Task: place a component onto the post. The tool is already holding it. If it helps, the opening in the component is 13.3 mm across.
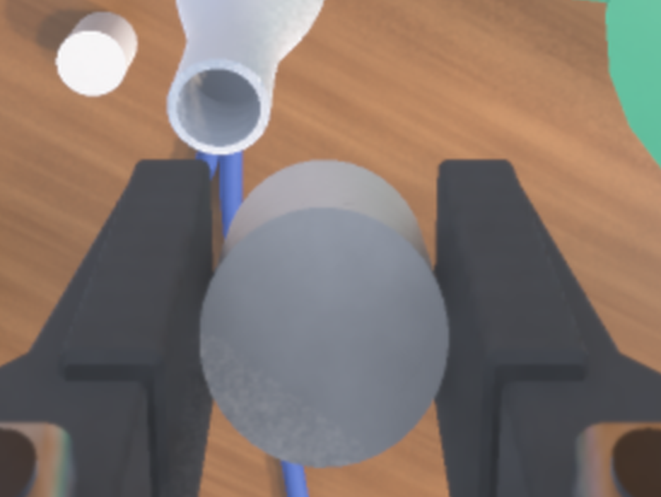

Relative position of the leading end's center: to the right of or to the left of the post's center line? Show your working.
Leading end at [324, 263], post at [218, 108]
Gap along the axis ≈ 29.3 mm
Pushed straight on, it lands at [324, 101]
Its miss has a component of 104.2 px to the right
Scale that way ≈ 8.6 px/mm
Offset = 104.2 / 8.6 = 12.1 mm
So: Right
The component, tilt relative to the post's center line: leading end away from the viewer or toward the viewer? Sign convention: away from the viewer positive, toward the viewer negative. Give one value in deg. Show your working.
If it were straight, the component would be seen about 36° from end-on
It's seen about 19° from end-on
Its rear end leans 36 - 19 = 17° toward the viewer, so its leading end points away from the viewer
So: 17
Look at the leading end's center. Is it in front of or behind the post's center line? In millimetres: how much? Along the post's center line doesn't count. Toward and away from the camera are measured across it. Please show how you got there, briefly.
Leading end at [324, 263], post at [218, 108]
Gap along the axis ≈ 29.3 mm
Pushed straight on, it lands at [324, 101]
Its miss has a component of 19.1 px toward the viewer
Scale that way ≈ 7.97 px/mm
Offset = 19.1 / 7.97 = 2.4 mm
So: In front, 2.4 mm
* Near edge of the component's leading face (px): [338, 160]
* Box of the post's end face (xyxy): [167, 60, 269, 155]
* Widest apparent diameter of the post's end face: 103 px
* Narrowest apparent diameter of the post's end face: 95 px
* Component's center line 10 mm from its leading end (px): [324, 314]
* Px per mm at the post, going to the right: 8.6
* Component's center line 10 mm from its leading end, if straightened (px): [324, 352]
